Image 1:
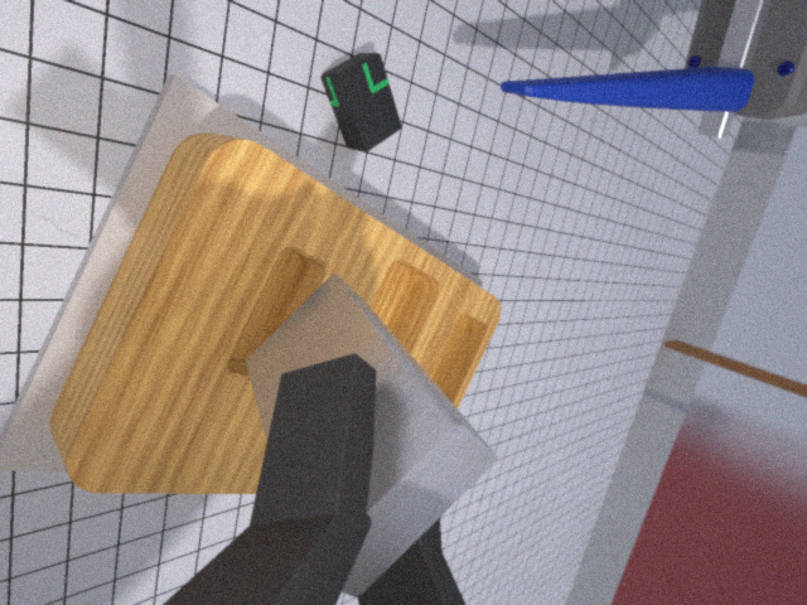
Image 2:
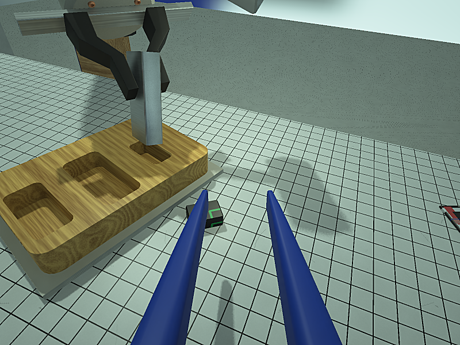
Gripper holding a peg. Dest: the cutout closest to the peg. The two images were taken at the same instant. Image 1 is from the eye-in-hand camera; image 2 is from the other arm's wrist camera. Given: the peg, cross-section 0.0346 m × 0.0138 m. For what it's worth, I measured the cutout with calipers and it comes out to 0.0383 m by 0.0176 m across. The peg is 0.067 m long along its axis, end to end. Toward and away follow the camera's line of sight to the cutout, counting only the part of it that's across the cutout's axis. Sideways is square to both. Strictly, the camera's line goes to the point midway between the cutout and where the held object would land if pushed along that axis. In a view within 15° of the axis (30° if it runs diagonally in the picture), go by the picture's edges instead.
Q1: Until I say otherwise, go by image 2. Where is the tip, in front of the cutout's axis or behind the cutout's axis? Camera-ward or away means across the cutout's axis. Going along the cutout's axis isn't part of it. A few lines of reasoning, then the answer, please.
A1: Image 2: tip at [146, 139], cutout at [149, 150]
Image 1: tip at [306, 331], cutout at [281, 318]
Let g be the gap along the axis, d the offset away from image 2's camera, and s the offset to the right in image 2
s ≈ -0.5 mm
In image 2 it looks 9.1 mm out along the axis: 0.82 g + 0.57 d = 9.1
In image 1 it looks -0.6 mm across the axis (down is positive): 0.93 d - 0.36 s = -0.6
Solving: g = 11.7 mm, d = -0.8 mm
Answer: In front

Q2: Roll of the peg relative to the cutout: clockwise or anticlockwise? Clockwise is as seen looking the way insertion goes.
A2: Clockwise

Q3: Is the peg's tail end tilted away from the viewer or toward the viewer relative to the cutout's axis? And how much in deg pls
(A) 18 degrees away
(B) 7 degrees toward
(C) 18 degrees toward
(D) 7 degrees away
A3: A

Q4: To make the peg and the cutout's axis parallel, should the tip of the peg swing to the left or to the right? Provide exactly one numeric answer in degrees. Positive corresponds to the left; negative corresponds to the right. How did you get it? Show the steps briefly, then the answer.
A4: Tip at [146, 139]
50 mm back along its center line: [143, 75]
If it were straight, that would be at [137, 80]
The difference has a component of 7.3 px to the right
At about 1.4 px/mm, that's 7.3 / 1.4 = 5.2 mm
Its tail end leans asin(5.2 / 50) = 6° that way, so its tip points to the left
Answer: -6

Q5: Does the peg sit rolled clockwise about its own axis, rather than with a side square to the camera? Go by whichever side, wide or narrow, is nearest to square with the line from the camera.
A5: No
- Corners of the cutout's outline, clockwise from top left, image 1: [285, 246], [331, 268], [277, 383], [227, 372]
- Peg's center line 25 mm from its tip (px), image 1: [332, 379]
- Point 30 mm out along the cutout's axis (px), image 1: [343, 357]
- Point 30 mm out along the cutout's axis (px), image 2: [144, 119]
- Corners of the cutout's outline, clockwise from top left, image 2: [127, 145], [143, 137], [172, 155], [155, 164]
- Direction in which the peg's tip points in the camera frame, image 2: [-0.06, 0.93, 0.36]
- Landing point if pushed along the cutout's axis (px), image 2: [148, 151]
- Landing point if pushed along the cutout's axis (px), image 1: [284, 317]

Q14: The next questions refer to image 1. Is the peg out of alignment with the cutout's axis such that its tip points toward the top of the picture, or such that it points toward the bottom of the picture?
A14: Up

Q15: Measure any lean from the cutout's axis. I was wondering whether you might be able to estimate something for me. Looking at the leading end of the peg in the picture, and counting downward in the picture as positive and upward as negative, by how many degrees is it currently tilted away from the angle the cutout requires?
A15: -14°
